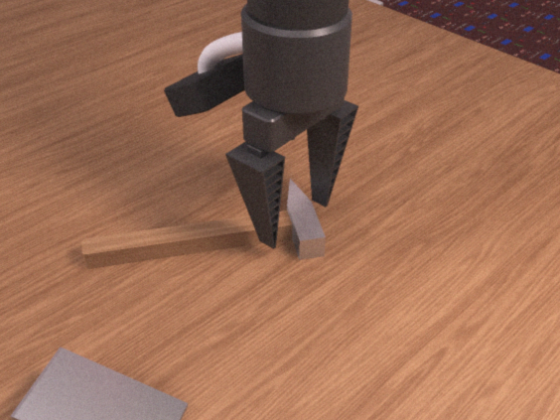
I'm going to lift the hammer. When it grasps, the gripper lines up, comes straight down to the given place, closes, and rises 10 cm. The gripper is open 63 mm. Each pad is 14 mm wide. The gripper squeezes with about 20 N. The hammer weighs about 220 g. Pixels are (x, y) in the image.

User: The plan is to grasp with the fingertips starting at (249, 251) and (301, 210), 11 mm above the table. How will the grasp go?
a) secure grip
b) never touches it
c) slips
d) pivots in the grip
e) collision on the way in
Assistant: e
